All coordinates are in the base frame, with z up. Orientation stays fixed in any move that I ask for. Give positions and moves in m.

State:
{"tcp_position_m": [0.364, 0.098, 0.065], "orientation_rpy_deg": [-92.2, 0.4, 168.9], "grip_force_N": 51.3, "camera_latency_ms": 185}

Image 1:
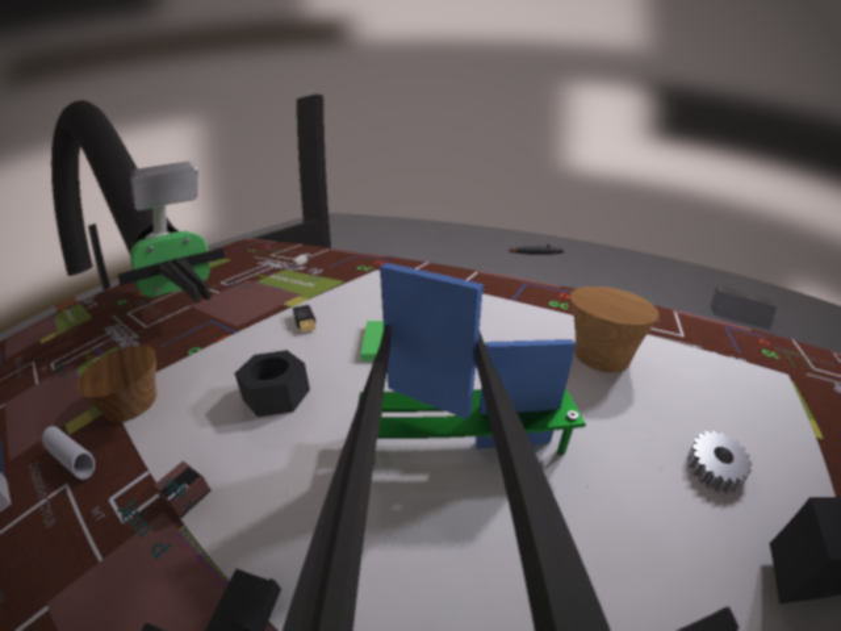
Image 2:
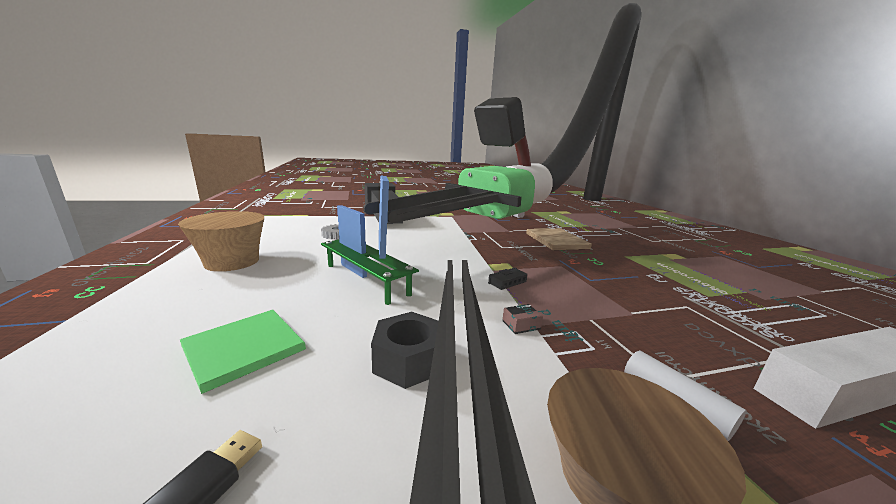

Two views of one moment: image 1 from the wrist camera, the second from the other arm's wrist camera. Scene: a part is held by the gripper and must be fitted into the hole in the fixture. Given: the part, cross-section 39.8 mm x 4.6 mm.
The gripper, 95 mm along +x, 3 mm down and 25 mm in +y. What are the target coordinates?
[0.459, 0.123, 0.062]
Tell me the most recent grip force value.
51.3 N
